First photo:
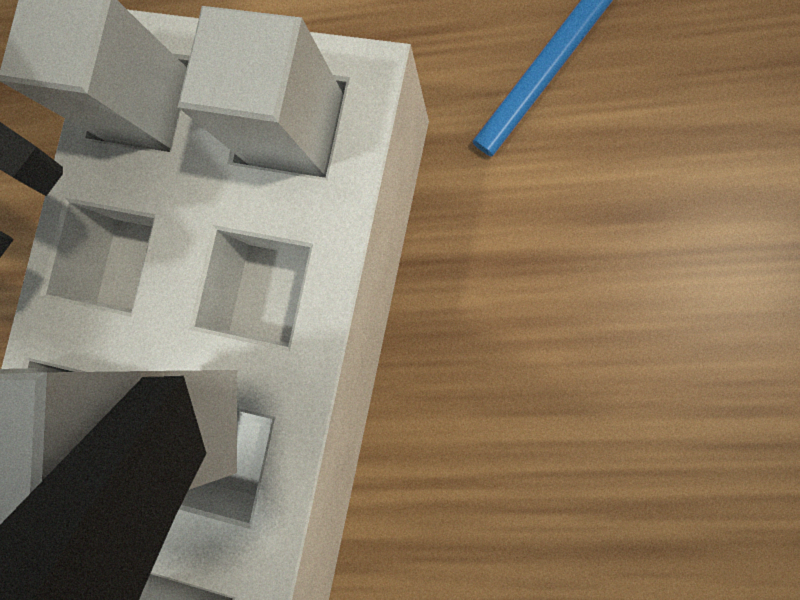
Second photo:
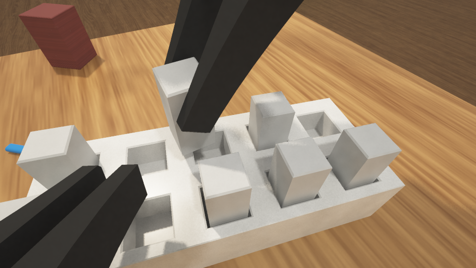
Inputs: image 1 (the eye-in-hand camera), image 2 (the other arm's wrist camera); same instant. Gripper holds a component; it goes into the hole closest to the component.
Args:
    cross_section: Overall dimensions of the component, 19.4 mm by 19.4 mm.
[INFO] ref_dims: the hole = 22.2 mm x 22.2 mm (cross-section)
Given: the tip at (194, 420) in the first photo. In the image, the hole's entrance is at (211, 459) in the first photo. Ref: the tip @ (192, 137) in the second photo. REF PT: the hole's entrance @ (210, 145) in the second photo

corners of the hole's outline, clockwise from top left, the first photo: (176, 396), (270, 419), (247, 524), (152, 498)
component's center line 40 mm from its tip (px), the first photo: (10, 449)
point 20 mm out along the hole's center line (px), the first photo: (159, 479)
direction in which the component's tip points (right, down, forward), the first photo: [0.25, 0.11, 0.96]
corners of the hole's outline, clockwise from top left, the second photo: (189, 136), (223, 129), (231, 155), (195, 163)
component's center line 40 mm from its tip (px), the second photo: (183, 83)
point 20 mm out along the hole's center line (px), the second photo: (207, 122)
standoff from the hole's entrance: 11.0 mm
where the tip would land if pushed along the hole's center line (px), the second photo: (194, 148)
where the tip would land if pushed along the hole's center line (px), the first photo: (220, 415)

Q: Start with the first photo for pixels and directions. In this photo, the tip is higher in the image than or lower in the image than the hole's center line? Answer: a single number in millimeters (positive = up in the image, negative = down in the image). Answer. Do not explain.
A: 8.5

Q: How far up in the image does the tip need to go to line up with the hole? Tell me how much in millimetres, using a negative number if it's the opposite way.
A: -8.5

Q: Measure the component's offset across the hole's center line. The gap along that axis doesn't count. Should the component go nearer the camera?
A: No

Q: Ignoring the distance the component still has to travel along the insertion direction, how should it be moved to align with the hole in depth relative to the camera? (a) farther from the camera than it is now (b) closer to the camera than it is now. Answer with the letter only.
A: a

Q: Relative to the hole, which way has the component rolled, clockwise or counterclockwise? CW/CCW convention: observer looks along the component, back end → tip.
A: counterclockwise

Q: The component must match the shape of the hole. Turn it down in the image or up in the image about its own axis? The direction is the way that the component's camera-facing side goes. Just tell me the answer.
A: down

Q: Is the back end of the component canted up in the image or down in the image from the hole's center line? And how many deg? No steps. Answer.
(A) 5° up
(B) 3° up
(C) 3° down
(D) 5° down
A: B

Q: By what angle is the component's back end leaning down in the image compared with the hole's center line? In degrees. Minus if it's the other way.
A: -3
